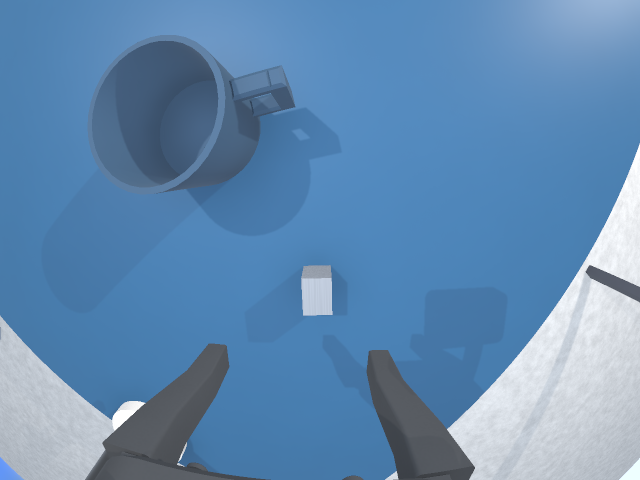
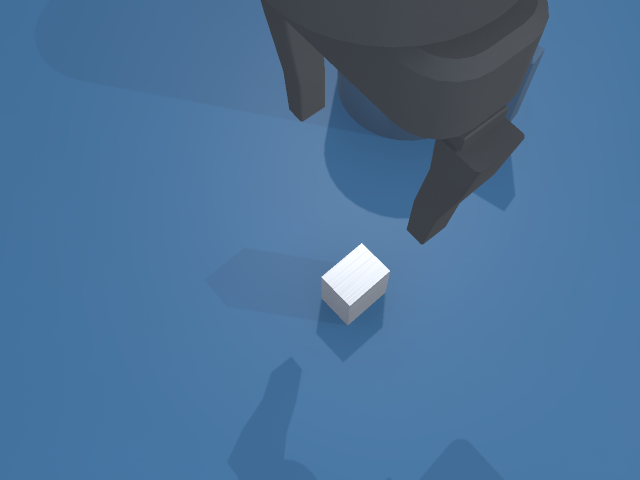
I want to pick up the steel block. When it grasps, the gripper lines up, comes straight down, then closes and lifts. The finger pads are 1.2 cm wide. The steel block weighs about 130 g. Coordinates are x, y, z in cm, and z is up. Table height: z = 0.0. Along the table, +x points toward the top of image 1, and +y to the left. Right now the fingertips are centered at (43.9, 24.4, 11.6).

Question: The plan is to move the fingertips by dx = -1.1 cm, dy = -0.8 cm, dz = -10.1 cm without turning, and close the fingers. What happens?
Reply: It's held firmly, and lifts cleanly.

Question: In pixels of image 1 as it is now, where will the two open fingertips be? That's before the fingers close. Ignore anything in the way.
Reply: (277, 295) and (359, 297)

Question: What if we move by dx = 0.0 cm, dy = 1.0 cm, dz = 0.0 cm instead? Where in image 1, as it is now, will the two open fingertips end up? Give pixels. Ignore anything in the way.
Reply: (206, 354) and (343, 362)

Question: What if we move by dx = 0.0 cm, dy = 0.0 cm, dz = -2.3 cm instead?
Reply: (240, 331) and (361, 336)

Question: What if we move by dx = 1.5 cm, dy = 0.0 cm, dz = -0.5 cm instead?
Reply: (227, 321) and (368, 326)

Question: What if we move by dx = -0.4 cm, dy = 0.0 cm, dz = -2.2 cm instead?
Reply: (240, 340) and (361, 344)

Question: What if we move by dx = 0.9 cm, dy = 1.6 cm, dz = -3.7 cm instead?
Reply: (217, 303) and (329, 308)

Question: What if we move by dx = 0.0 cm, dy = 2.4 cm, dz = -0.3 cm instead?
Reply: (180, 348) and (310, 359)

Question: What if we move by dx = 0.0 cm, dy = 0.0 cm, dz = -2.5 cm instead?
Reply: (241, 330) and (361, 334)

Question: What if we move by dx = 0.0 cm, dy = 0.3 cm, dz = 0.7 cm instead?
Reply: (217, 364) and (362, 371)
